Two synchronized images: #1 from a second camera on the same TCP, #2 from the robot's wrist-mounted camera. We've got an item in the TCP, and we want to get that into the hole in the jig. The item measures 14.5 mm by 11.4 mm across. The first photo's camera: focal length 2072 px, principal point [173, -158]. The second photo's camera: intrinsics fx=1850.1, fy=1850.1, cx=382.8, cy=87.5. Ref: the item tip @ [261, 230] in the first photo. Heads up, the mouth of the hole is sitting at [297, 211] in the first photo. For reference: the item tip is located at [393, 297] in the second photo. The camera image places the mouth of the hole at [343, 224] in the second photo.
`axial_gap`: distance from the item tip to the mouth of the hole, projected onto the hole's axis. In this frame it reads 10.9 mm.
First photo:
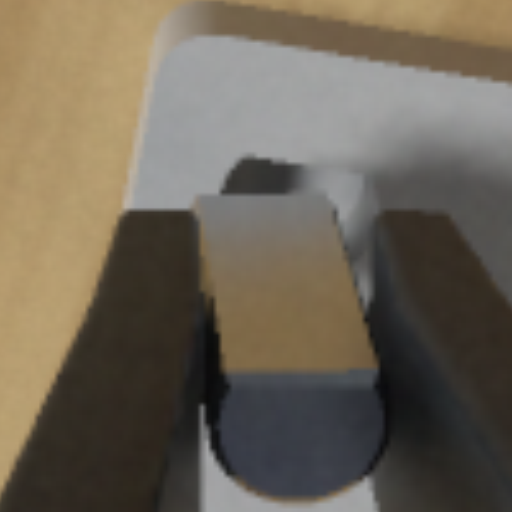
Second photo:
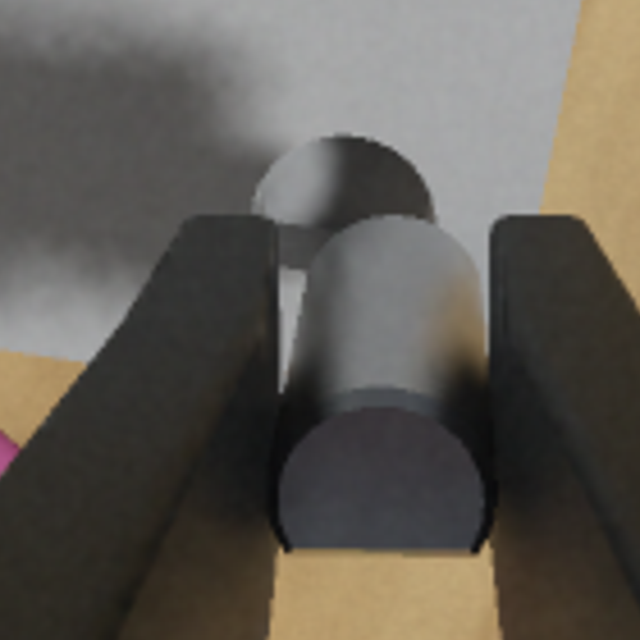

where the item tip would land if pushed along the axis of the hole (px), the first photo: [254, 188]
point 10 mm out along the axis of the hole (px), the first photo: [306, 251]

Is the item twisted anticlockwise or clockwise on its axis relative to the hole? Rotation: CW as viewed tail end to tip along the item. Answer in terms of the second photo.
anticlockwise
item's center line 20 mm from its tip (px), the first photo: [281, 328]
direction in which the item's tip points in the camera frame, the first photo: [-0.04, -0.23, 0.97]
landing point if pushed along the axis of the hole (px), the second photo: [393, 250]
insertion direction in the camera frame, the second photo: [0.01, -0.27, 0.96]

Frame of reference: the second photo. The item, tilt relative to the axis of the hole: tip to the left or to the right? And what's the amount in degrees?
right, 1.3 deg

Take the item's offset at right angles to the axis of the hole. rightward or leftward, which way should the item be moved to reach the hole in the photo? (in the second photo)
leftward

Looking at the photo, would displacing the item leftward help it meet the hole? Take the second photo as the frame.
Yes
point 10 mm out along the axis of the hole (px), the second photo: [340, 265]

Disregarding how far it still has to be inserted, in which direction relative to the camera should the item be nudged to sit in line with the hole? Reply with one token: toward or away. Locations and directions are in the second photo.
toward

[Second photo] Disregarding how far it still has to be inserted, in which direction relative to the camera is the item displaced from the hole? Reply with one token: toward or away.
away
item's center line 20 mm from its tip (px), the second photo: [387, 397]

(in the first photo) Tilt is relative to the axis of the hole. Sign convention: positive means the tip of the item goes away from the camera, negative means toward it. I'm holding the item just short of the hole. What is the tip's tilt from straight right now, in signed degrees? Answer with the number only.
-1.9

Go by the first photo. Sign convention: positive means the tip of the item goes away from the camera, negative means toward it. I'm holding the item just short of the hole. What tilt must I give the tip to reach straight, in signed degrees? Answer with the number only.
1.9
